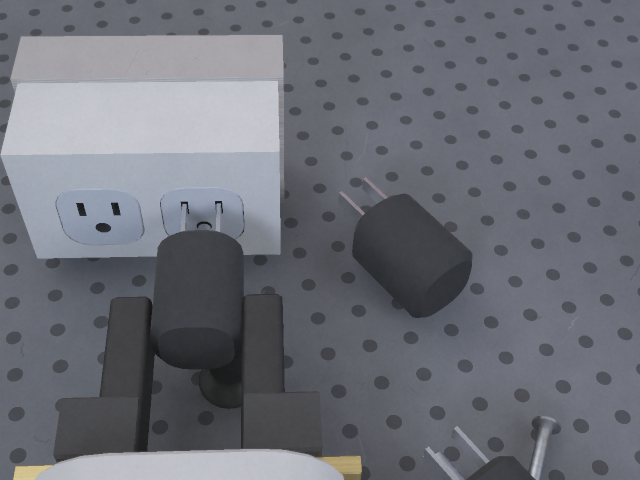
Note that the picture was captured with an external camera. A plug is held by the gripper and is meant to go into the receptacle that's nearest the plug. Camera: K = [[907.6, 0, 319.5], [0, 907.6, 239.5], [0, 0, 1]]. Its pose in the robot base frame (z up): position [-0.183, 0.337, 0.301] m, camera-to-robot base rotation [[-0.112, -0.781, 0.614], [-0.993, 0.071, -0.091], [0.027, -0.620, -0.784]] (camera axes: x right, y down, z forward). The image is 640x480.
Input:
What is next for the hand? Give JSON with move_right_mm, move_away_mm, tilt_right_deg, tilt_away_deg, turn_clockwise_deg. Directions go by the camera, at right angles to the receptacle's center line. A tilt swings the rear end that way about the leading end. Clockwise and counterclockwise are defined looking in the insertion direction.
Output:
{"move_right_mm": -0.1, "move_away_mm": -0.2, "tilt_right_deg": 0, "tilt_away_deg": 0, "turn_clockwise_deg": 0}

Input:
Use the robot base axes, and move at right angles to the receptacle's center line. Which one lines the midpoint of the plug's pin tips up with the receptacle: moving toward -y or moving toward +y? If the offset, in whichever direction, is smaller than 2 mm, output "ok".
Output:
ok

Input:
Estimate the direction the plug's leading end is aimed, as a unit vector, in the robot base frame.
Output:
[1.00, -0.07, 0.00]

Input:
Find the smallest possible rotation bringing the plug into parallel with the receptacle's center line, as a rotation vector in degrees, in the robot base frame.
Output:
[0, 0, 0]

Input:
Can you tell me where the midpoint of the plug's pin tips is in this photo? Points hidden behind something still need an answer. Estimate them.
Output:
[203, 217]

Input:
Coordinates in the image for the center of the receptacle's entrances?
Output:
[203, 216]

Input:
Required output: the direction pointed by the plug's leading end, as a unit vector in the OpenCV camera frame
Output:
[-0.04, -0.78, 0.62]

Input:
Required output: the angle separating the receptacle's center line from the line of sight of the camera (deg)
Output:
50°

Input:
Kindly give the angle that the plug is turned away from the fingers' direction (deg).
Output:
0°

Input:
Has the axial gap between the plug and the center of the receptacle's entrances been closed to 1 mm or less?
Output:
Yes

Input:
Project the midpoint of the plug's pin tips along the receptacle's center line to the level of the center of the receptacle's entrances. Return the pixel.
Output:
[203, 216]

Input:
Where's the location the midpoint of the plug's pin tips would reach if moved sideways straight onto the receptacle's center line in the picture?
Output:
[203, 216]
